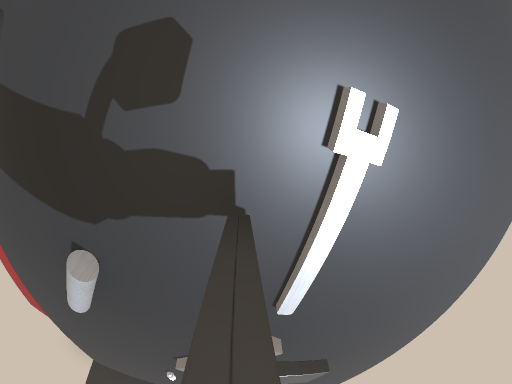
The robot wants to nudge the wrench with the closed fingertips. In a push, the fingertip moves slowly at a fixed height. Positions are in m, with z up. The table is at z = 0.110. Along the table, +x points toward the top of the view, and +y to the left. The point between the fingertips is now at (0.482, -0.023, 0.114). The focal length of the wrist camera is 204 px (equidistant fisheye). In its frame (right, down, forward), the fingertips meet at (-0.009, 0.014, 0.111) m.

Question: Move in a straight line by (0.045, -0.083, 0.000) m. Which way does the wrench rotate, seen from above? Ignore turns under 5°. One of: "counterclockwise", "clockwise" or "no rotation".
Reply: clockwise
